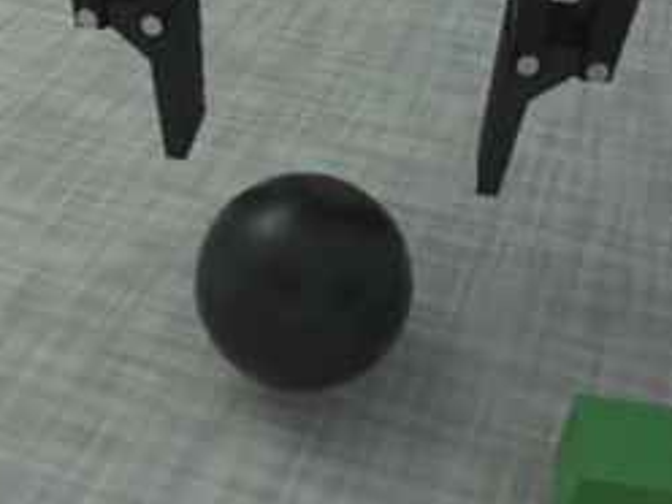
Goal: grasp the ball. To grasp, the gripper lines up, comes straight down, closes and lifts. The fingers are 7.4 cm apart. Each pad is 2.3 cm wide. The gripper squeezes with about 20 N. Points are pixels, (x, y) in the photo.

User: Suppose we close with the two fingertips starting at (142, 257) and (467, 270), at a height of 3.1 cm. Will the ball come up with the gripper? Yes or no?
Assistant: Yes
